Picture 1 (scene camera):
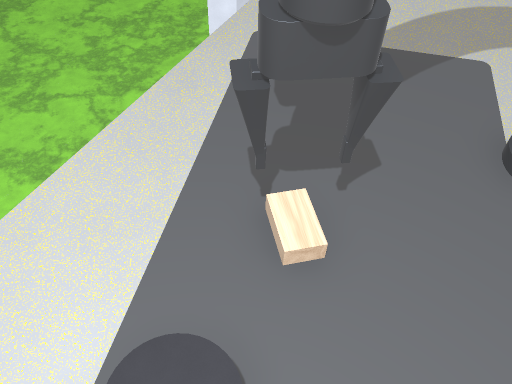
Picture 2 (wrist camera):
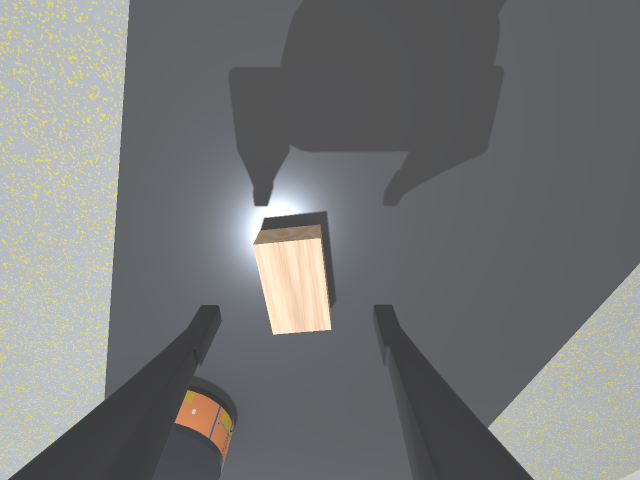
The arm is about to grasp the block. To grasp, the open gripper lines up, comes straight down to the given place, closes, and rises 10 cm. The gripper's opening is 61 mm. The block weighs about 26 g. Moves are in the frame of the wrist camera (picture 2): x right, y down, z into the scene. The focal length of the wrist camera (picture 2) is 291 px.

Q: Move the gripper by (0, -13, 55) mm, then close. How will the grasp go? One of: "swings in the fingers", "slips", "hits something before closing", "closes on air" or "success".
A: success
